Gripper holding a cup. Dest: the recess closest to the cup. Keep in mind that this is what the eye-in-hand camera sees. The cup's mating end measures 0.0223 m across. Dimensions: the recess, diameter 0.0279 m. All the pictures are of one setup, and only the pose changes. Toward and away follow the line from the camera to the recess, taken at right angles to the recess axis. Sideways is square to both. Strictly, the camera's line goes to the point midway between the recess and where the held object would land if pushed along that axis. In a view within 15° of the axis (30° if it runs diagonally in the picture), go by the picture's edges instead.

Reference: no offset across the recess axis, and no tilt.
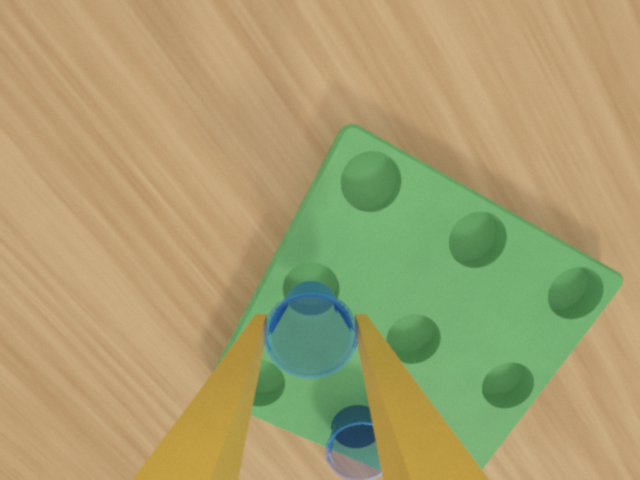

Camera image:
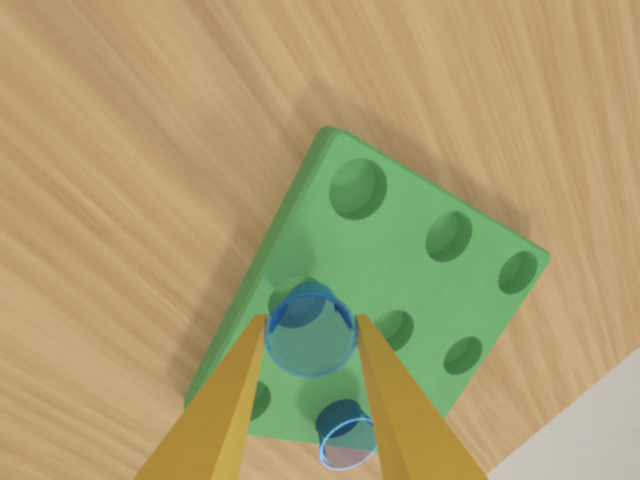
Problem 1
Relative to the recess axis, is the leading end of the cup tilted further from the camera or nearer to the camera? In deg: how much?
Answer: further, 15°
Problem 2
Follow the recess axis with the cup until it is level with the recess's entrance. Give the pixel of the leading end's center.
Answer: [304, 294]

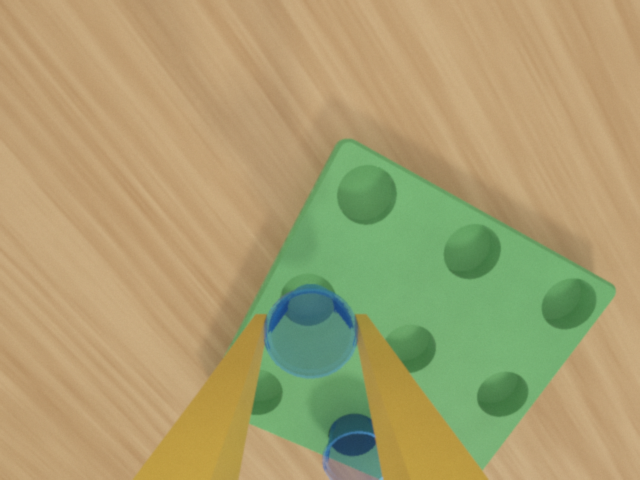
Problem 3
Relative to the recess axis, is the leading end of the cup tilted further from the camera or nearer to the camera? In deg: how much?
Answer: further, 5°
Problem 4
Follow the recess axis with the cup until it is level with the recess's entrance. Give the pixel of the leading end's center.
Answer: [311, 291]

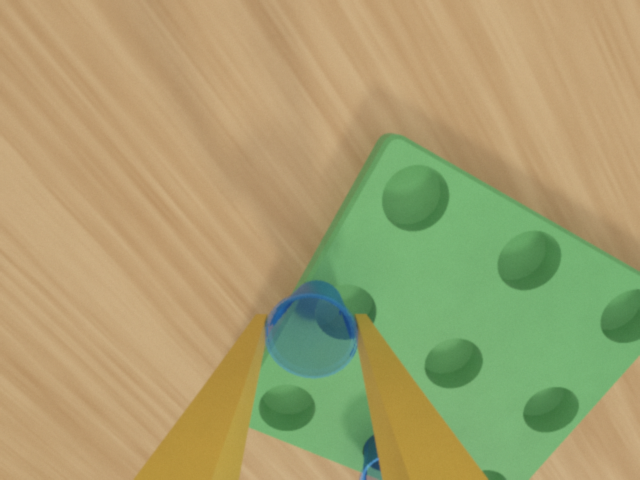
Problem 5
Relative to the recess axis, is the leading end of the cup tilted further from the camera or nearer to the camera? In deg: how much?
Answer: further, 3°
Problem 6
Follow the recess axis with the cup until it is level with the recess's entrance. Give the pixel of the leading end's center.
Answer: [317, 302]

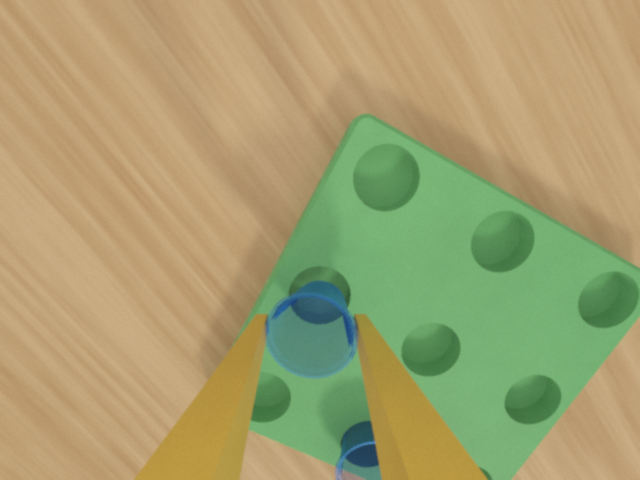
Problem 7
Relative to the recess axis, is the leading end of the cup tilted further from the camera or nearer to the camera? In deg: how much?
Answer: 0°
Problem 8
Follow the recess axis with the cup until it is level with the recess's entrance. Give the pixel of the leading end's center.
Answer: [320, 302]

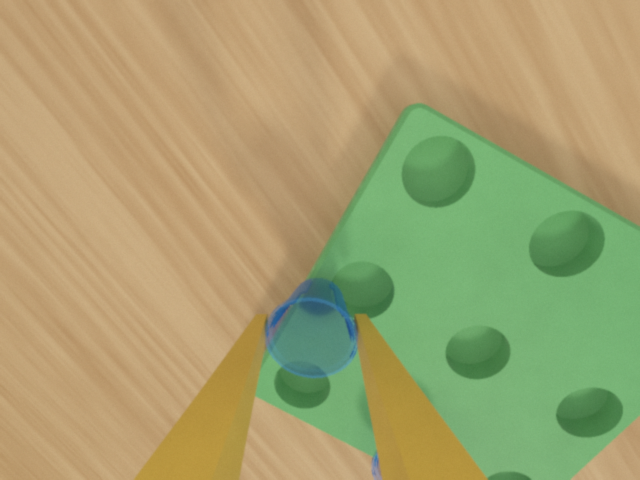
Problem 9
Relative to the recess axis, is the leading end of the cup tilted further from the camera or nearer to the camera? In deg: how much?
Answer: nearer, 2°
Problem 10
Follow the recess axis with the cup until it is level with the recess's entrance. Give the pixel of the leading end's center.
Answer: [319, 298]

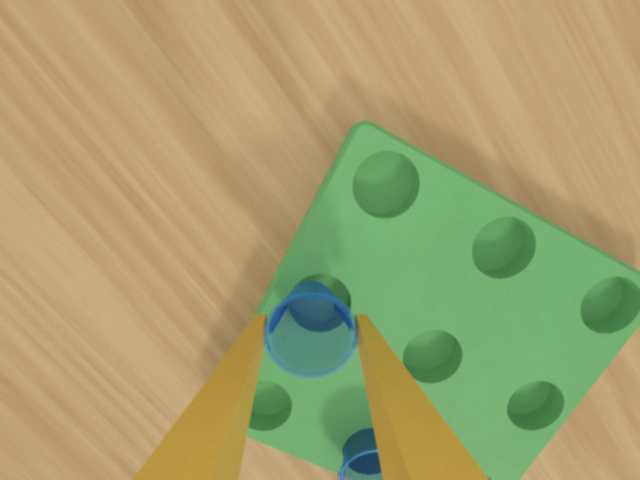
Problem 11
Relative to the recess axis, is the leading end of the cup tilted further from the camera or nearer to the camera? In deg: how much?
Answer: 0°
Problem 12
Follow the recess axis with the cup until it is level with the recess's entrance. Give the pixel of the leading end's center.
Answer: [311, 304]

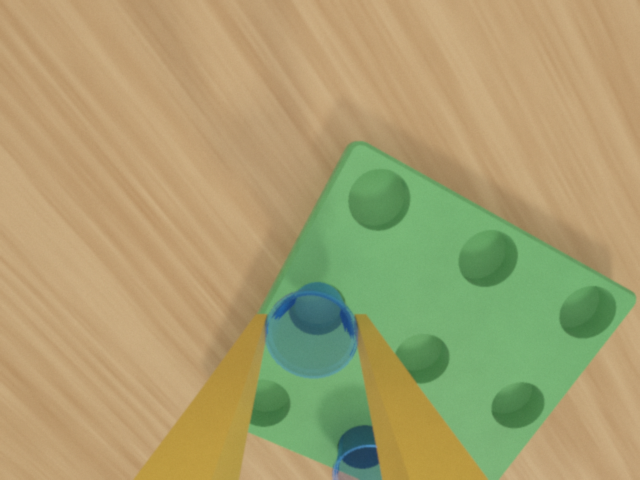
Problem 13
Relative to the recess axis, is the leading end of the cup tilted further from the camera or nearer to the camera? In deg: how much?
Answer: further, 2°
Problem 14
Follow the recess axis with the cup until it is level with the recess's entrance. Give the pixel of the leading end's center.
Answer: [317, 295]
